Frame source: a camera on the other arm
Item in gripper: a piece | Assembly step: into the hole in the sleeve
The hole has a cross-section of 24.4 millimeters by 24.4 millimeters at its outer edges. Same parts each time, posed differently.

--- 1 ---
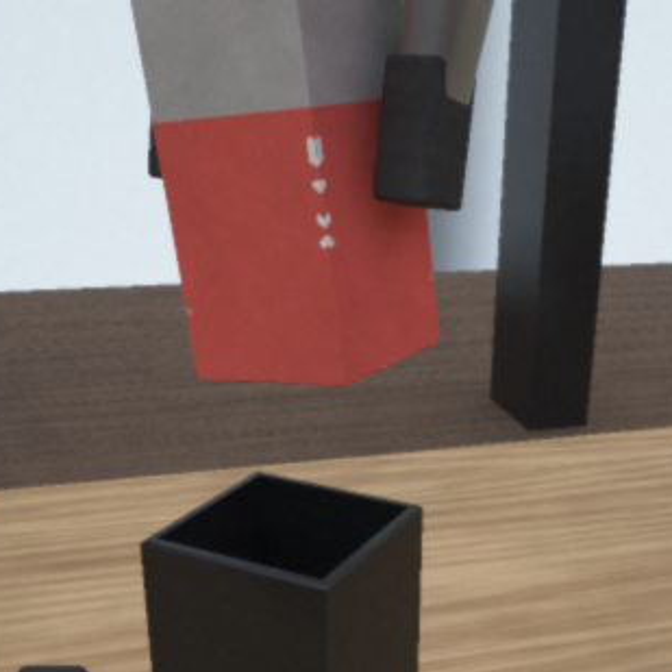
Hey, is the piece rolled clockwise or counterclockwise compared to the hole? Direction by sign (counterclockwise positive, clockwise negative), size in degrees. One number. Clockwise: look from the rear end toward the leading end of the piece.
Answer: -5
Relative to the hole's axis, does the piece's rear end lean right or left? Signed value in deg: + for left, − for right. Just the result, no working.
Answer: 7
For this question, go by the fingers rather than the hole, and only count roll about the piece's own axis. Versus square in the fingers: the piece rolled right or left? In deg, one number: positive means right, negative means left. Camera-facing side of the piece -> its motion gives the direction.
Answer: -5
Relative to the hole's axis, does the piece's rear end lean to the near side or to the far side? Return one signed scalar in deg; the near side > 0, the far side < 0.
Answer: -4
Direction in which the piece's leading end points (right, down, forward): [0.10, 0.92, 0.37]

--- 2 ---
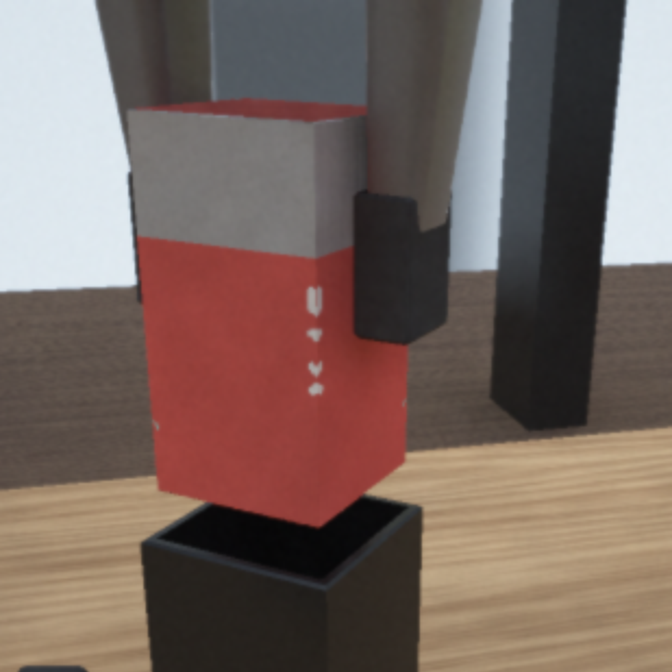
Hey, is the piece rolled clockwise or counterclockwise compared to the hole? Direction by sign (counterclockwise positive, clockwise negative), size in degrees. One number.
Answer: 0
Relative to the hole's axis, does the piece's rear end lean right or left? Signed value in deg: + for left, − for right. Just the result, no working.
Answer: 0
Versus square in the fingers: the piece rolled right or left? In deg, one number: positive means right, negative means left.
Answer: 0
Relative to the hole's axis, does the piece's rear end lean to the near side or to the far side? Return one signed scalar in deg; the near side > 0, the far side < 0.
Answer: 0
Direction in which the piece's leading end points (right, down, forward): [-0.03, 0.91, 0.42]

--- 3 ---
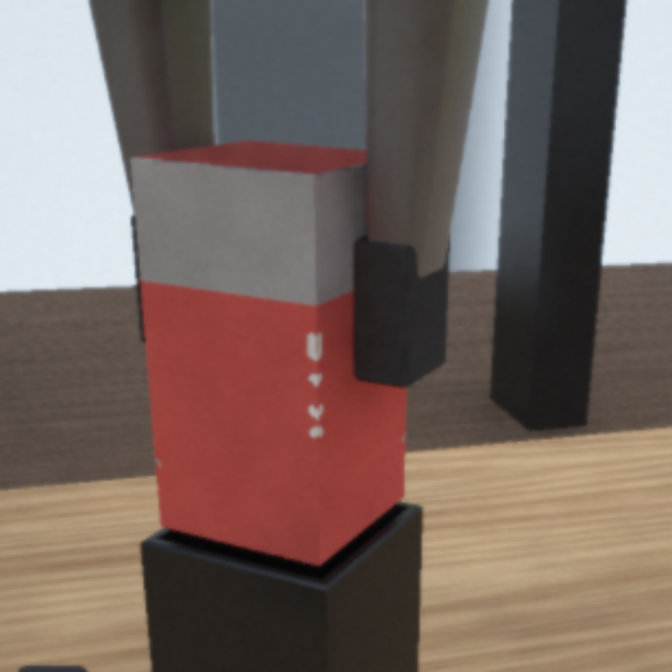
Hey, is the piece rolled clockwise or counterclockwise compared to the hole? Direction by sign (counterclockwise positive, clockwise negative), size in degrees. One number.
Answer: 0
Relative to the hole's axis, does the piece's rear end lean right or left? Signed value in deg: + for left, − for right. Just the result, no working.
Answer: 0
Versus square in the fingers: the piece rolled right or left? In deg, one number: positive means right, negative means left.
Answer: 0
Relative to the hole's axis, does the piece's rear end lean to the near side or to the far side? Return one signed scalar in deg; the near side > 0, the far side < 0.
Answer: 0
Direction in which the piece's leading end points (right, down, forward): [-0.03, 0.91, 0.42]

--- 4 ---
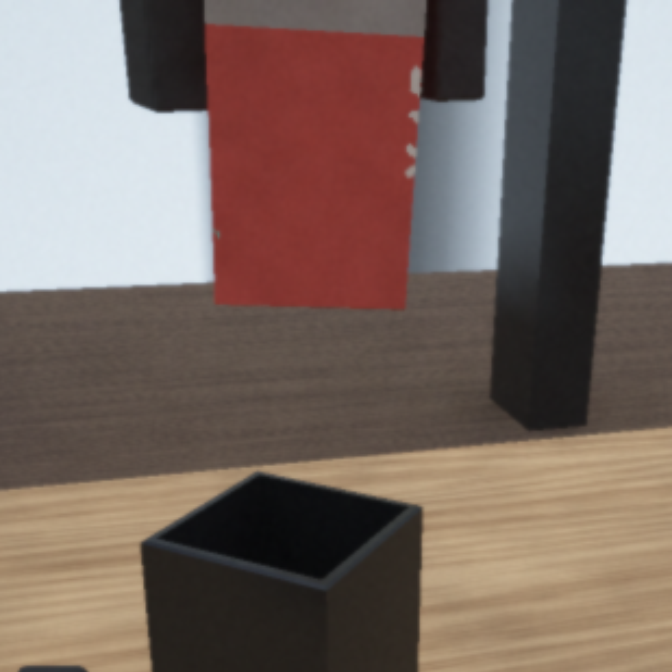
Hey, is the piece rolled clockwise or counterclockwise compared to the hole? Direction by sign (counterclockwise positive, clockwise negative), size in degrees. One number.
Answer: 31
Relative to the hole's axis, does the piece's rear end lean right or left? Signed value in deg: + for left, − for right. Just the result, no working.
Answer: -2
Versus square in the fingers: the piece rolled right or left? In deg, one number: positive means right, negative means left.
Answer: -21
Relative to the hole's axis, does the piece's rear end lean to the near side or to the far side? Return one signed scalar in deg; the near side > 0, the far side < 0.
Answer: 9
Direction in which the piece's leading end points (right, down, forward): [-0.07, 0.83, 0.55]

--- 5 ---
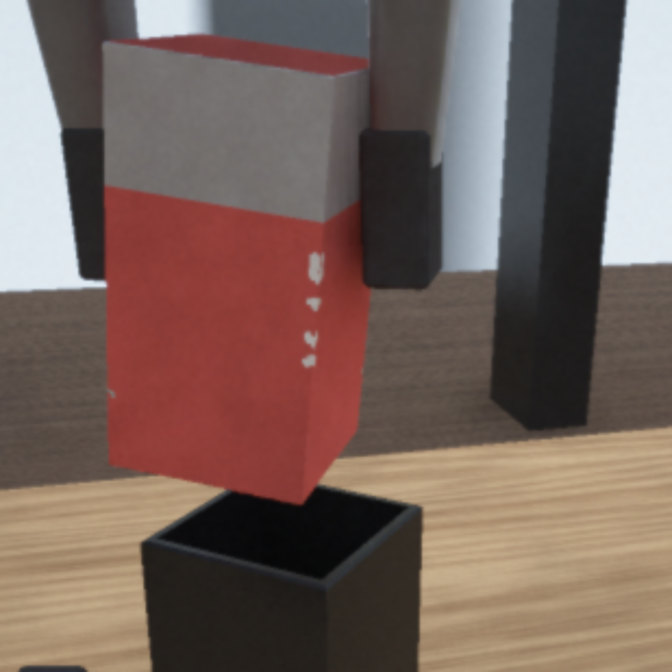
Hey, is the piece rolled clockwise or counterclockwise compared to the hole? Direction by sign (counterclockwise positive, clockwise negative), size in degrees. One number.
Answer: 13
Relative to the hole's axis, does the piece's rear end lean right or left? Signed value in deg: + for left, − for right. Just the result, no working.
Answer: -5
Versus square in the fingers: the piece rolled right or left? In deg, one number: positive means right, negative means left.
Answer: -3
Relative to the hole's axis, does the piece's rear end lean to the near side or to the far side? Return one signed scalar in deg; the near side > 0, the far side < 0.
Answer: 3
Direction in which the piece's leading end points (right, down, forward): [-0.12, 0.88, 0.46]

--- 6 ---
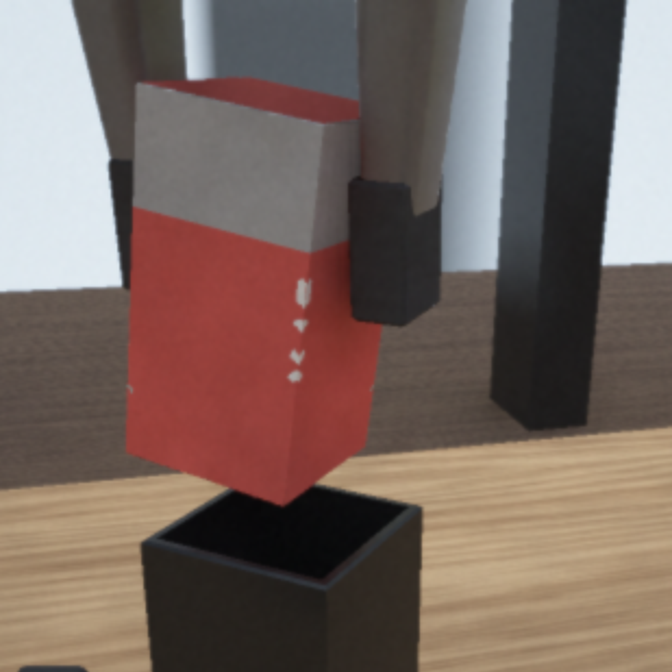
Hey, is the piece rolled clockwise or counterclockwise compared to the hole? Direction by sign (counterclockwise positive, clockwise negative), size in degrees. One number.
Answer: 2
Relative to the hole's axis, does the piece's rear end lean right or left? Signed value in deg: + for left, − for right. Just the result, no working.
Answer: -7
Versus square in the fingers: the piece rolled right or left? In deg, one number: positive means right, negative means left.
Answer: 0
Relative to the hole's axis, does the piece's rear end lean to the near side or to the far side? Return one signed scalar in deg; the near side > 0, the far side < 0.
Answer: 4
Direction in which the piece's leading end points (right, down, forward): [-0.15, 0.88, 0.46]
